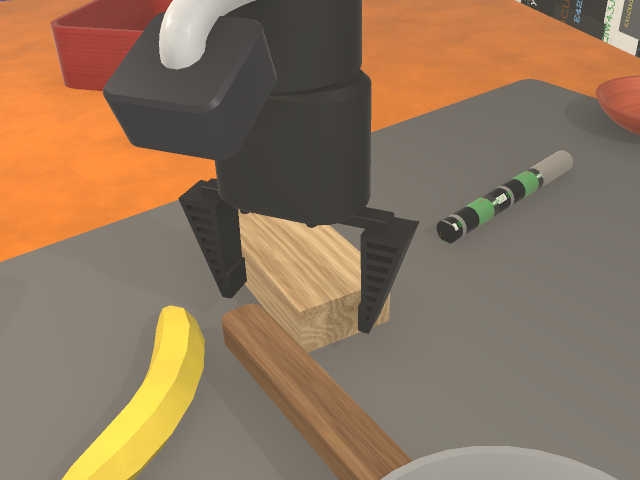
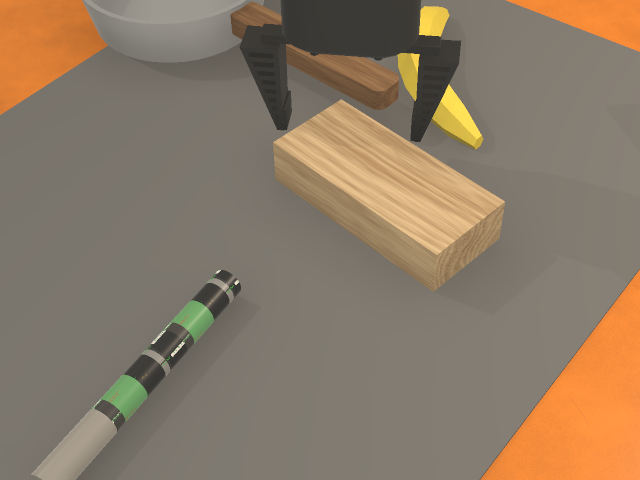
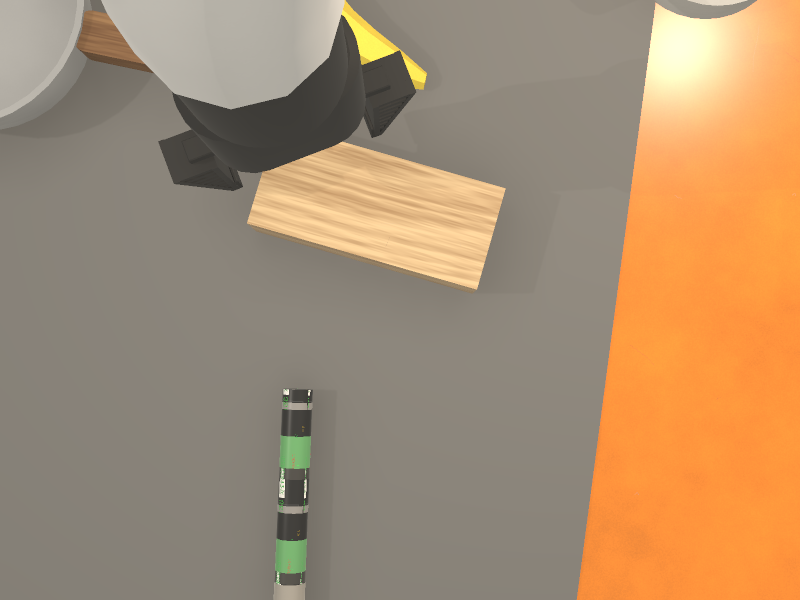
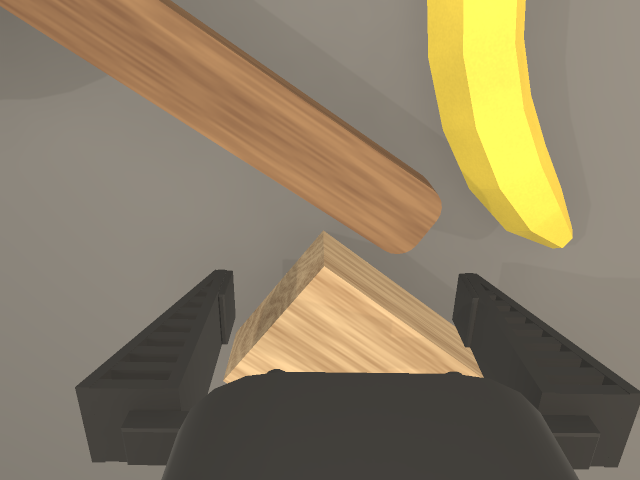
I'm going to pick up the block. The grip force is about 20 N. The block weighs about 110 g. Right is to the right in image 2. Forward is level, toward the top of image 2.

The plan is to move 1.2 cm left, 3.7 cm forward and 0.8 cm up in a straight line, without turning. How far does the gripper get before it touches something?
About 2.7 cm
